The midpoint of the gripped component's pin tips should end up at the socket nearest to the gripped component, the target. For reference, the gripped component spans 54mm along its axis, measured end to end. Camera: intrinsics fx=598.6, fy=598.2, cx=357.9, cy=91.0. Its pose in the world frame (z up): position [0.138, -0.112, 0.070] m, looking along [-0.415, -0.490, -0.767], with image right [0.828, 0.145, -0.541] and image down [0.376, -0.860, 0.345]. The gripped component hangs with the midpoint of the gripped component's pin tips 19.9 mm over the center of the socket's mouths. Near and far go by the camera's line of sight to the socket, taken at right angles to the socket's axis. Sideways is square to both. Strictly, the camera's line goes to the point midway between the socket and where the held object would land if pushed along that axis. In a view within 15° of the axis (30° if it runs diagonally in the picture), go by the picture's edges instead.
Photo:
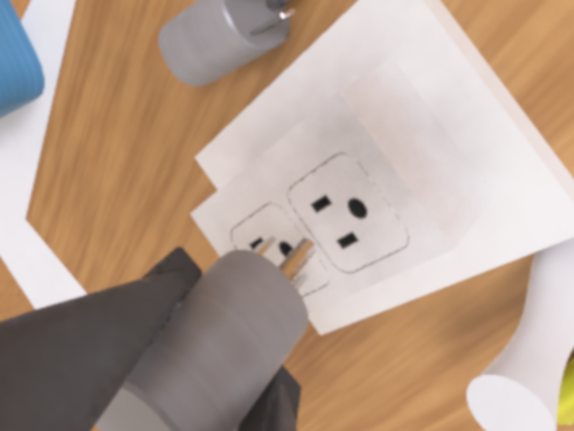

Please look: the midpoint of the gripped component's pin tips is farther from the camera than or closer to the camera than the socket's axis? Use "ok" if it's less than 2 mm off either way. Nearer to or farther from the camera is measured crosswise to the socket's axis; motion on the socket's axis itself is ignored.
ok

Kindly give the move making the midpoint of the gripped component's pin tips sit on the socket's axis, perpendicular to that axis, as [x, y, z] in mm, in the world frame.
[1.6, 0.1, 0.0]

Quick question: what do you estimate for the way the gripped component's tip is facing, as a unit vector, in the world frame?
[-0.12, 0.02, -0.99]

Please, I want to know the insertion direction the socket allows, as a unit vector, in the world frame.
[0.00, 0.00, -1.00]

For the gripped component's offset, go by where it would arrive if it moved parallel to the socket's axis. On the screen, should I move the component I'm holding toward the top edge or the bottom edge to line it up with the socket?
bottom

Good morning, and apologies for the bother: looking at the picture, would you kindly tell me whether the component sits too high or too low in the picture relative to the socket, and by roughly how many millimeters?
Too high, by 1.4 mm

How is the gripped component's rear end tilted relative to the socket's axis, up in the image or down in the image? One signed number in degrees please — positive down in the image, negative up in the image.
6

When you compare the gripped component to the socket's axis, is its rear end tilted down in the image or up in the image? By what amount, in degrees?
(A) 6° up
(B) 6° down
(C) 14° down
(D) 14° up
B

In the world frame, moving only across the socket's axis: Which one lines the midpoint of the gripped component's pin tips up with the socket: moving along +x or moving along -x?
+x

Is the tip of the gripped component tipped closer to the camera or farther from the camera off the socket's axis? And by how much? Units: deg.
2° farther

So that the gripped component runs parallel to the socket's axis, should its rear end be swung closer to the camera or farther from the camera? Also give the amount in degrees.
2° farther

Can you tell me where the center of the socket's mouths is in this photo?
(344, 216)

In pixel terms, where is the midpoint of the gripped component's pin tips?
(295, 252)

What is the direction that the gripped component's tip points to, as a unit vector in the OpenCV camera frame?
[0.44, -0.40, 0.80]

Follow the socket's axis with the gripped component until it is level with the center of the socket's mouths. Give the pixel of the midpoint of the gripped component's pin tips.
(340, 213)

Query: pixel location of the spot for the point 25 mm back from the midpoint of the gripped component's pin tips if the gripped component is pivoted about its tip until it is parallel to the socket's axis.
(225, 315)
